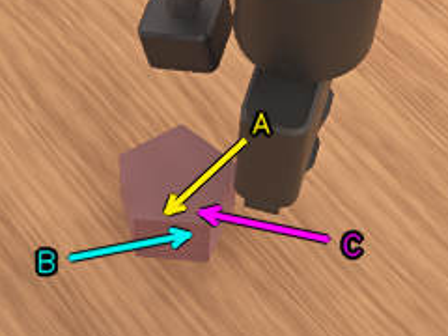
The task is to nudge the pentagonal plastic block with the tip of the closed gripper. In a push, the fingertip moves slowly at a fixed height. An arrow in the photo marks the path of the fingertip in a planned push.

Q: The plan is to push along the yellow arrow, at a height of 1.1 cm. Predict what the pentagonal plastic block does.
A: It slides along with almost no turn.
